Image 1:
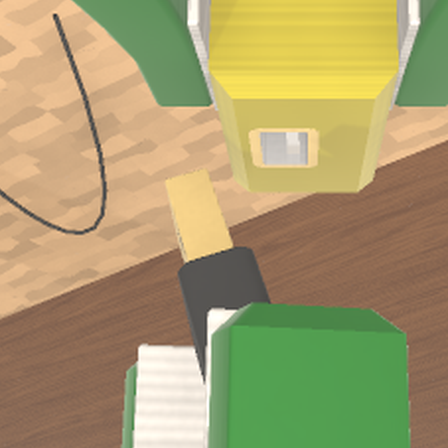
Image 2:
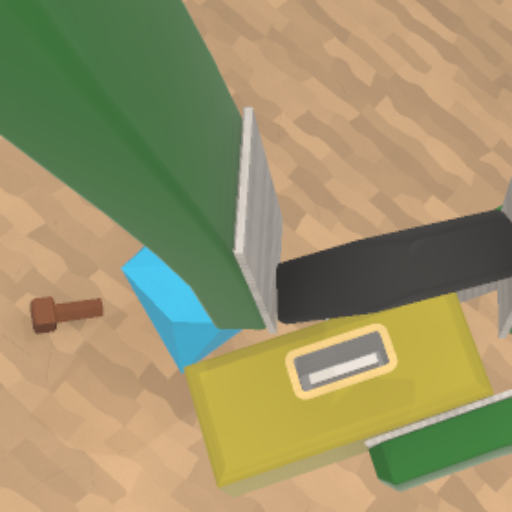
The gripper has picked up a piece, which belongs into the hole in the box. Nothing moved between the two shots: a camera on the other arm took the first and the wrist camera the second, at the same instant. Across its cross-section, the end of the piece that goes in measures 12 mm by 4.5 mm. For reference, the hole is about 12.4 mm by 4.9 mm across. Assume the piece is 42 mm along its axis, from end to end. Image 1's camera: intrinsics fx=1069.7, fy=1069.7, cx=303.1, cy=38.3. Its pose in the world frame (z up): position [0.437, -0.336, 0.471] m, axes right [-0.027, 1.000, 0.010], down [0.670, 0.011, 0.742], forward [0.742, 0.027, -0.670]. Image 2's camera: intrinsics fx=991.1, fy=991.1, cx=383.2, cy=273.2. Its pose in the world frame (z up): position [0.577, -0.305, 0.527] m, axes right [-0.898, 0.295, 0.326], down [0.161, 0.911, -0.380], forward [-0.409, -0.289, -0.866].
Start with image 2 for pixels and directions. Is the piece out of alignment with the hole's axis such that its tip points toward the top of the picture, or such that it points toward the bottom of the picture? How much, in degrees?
11 degrees up
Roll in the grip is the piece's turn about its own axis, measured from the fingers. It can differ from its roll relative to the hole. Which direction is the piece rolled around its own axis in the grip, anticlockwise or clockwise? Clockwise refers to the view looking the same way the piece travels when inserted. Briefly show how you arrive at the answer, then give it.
Across its tip, its midline runs from (301, 271) to (309, 304)
Square in the fingers, that would run from (305, 270) to (304, 304)
So it's rolled about 16° anticlockwise
Answer: anticlockwise
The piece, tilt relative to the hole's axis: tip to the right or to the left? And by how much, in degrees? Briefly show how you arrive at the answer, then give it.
Tip at (305, 287)
30 mm back along its center line: (408, 265)
If it were straight, that would be at (283, 204)
The difference has a component of 123.9 px to the right
At about 9.51 px/mm, that's 123.9 / 9.51 = 13.0 mm
Its back end leans asin(13.0 / 30) = 26° that way, so its tip points to the left
Answer: 26 degrees left
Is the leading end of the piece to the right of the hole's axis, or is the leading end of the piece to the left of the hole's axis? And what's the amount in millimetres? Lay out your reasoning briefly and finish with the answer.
Tip at (305, 287), hole at (341, 361)
Gap along the axis ≈ 5.7 mm
Pushed straight in, it lands at (308, 299)
Its miss has a component of 34.2 px to the left
Scale that way ≈ 7.28 px/mm
Offset = 34.2 / 7.28 = 4.7 mm
Answer: 4.7 mm left
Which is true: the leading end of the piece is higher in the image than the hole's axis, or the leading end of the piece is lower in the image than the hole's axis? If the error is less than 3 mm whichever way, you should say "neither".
higher
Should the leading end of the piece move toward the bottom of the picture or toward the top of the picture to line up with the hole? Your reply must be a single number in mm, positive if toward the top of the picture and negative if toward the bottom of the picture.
-8.7
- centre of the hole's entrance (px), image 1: (284, 149)
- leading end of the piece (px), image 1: (192, 205)
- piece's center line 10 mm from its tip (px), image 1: (216, 285)
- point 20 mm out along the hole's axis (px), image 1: (283, 343)
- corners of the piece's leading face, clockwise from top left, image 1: (163, 178), (206, 165), (218, 231), (178, 243)
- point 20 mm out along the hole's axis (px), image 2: (334, 323)
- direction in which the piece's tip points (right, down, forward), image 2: [-0.44, 0.09, 0.90]
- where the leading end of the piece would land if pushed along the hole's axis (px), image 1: (194, 153)
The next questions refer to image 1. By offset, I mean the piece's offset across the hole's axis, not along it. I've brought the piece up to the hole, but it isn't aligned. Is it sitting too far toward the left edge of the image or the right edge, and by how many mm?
The left edge, 9.6 mm
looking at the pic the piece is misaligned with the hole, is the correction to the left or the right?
to the right
